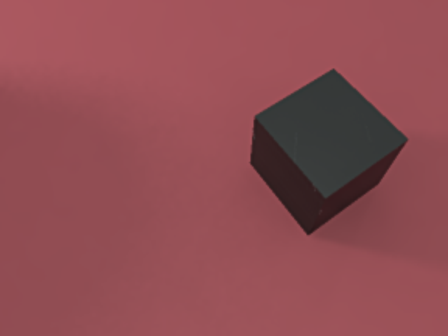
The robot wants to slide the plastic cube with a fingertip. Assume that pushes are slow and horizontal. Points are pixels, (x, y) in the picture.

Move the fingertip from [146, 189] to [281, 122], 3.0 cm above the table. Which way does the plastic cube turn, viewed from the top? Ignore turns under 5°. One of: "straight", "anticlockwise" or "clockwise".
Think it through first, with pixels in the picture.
In the picture, it goes mostly right.
The center of mass is at [320, 152]. Projected to the push's height, it's at [326, 136].
The push's line passes above the center of mass.
Pushing right, above the center of mass, turns it clockwise.
Answer: clockwise
